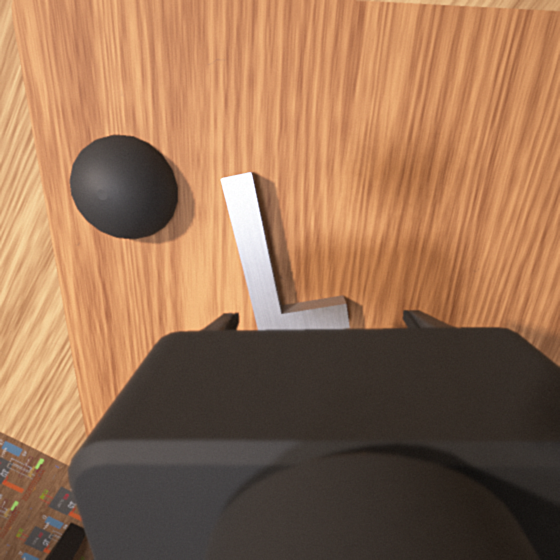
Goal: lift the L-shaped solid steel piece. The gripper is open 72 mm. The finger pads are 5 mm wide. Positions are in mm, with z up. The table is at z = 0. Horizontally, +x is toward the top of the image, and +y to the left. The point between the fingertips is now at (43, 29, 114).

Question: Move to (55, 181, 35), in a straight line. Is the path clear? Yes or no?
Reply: Yes

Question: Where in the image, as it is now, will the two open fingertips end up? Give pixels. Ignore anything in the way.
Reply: (31, 244) and (136, 241)

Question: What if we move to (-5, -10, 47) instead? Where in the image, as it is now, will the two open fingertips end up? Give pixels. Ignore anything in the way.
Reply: (314, 337) and (423, 335)

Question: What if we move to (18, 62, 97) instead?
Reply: (183, 345) and (322, 343)

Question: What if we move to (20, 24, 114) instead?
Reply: (253, 360) and (408, 359)

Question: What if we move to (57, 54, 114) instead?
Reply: (182, 285) and (348, 282)
